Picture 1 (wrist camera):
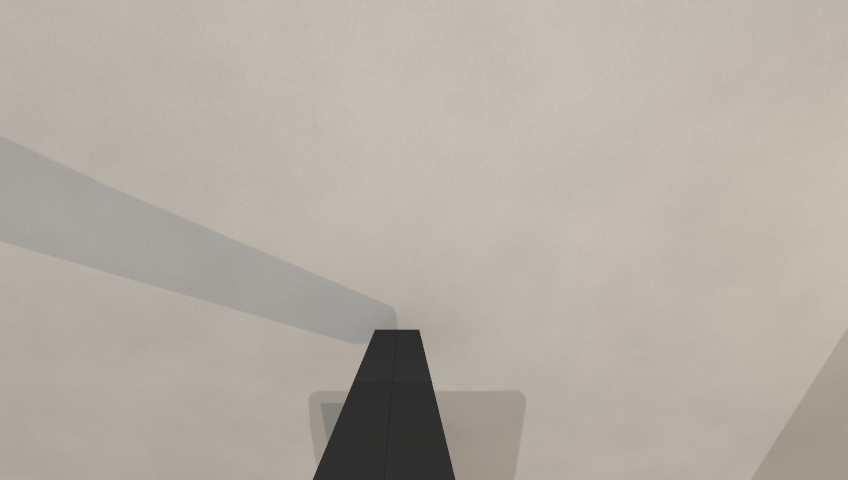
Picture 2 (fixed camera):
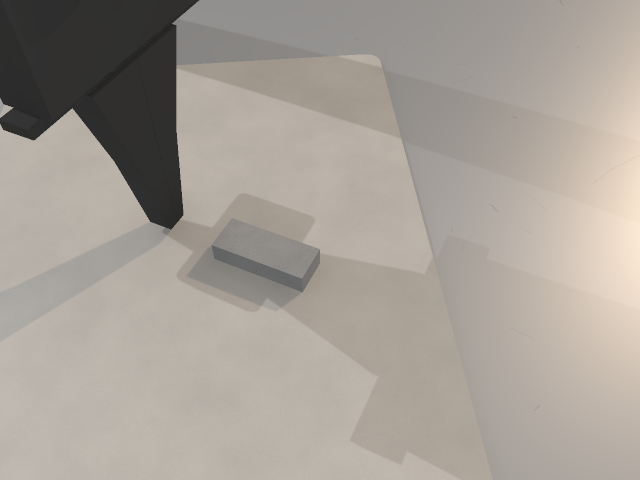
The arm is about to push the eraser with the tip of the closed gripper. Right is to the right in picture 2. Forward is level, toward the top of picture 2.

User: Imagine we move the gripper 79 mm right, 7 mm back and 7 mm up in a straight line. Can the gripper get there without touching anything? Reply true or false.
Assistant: false
